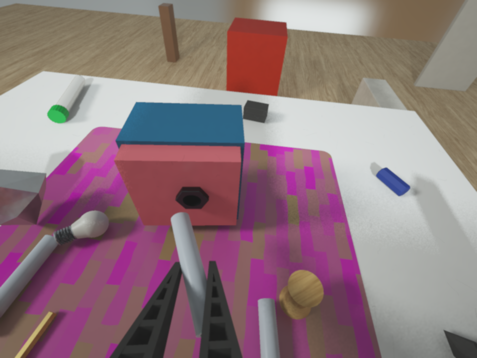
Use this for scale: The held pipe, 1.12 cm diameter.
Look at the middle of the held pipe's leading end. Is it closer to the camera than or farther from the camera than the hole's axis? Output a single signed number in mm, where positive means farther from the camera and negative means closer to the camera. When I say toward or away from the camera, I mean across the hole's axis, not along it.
-0.2
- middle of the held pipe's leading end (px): (180, 217)
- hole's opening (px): (192, 200)
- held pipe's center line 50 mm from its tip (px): (200, 299)
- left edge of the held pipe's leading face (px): (170, 219)
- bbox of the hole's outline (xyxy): [182, 195, 201, 206]
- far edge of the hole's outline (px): (191, 206)
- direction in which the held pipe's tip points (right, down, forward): [-0.36, -0.70, 0.62]
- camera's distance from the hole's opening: 15.9 cm
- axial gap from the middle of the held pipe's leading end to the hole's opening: 14.4 mm
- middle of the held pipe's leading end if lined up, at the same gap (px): (189, 219)
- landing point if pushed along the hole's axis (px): (183, 199)
